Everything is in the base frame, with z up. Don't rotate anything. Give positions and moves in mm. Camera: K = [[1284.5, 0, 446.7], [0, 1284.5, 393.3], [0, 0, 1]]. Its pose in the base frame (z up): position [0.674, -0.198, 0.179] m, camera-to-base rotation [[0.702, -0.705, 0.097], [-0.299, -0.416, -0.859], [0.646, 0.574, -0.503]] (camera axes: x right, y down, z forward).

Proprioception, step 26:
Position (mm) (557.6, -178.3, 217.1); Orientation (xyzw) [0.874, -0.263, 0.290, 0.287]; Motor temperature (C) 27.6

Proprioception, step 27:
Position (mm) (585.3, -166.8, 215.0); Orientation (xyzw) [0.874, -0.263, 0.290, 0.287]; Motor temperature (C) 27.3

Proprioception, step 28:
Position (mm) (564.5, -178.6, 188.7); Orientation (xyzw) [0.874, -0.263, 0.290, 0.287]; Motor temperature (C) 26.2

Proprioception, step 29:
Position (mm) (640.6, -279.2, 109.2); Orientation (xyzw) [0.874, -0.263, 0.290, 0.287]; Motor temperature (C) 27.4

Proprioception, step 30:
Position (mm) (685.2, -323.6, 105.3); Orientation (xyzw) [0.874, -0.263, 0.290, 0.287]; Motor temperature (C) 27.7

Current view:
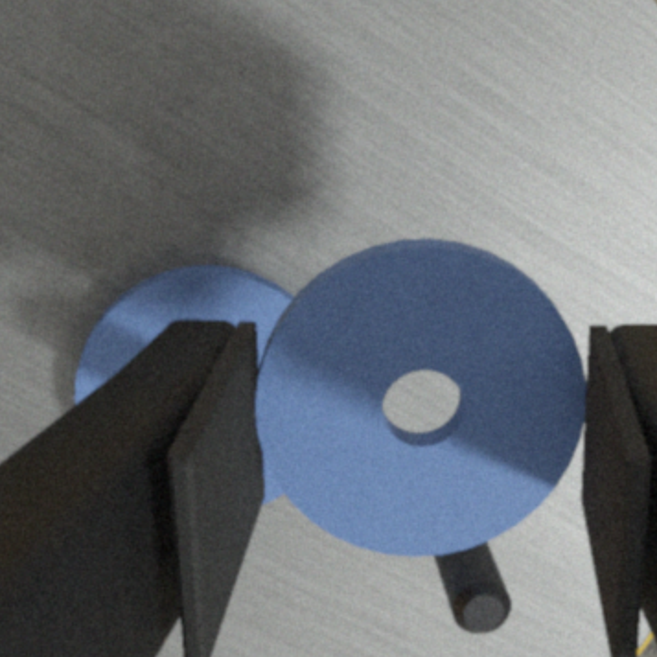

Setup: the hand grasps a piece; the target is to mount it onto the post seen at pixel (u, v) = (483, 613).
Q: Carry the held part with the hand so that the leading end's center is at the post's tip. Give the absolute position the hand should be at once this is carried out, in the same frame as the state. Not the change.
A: (672.7, -360.7, 114.1)
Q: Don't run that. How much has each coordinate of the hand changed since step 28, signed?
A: (120.7, -145.0, -83.4)
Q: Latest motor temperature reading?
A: 27.7 C
